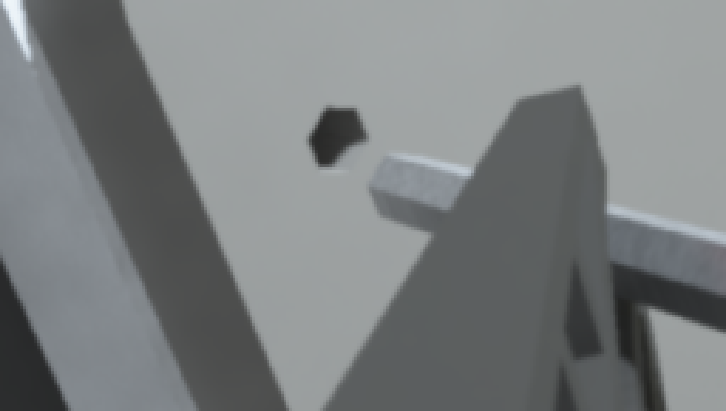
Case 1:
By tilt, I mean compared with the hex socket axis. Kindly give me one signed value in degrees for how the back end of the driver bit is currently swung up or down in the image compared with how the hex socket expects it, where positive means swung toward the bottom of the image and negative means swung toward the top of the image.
+2°
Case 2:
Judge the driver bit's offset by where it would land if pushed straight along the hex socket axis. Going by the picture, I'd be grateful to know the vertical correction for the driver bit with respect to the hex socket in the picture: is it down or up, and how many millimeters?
Up, 3 mm
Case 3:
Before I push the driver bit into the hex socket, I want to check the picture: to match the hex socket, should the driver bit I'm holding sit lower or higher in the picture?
higher
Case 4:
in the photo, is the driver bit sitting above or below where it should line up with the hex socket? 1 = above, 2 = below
2
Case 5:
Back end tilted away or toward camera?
toward
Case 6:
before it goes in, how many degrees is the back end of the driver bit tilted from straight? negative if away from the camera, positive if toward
+12°
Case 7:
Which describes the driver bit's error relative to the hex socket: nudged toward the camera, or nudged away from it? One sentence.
It's nudged toward the camera.
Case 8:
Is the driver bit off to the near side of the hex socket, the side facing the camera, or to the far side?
near
